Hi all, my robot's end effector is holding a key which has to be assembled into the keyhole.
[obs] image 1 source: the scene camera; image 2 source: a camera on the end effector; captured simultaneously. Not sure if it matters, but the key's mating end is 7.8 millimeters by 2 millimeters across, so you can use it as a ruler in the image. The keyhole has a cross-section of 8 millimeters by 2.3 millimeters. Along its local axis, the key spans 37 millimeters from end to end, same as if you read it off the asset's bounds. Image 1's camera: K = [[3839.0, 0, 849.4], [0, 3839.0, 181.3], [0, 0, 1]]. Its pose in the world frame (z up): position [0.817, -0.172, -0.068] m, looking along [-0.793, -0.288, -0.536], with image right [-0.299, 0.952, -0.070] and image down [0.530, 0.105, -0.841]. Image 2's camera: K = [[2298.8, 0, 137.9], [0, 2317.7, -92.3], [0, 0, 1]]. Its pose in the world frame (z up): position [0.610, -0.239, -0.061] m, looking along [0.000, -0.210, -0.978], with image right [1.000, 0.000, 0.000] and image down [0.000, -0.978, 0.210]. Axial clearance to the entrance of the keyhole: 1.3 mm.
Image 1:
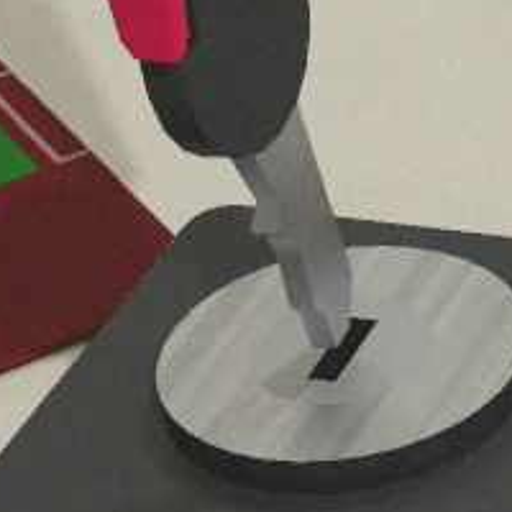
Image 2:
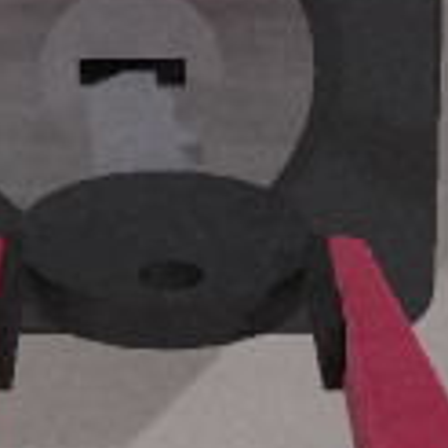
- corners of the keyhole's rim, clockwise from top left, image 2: [78, 57], [184, 57], [184, 86], [78, 86]
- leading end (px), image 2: [138, 84]
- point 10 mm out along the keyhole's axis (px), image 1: [323, 237]
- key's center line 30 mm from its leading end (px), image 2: [167, 269]

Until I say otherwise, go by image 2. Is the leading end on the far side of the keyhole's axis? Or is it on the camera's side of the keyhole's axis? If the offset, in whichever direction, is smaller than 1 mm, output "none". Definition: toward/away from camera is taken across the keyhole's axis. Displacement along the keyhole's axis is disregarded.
none
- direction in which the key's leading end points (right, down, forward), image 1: [0.19, 0.81, 0.55]
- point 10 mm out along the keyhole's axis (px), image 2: [131, 111]
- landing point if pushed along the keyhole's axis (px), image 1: [332, 352]
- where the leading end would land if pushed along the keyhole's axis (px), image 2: [138, 79]
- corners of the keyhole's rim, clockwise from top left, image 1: [350, 317], [378, 321], [334, 382], [306, 378]
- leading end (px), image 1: [330, 338]
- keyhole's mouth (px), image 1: [342, 349]
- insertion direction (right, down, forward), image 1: [0.07, 0.84, 0.54]

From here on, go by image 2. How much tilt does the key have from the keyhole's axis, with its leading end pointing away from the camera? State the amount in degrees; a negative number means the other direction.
-6

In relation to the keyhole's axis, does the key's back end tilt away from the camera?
yes

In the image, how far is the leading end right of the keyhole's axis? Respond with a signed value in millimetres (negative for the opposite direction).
0.5
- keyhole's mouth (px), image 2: [131, 72]
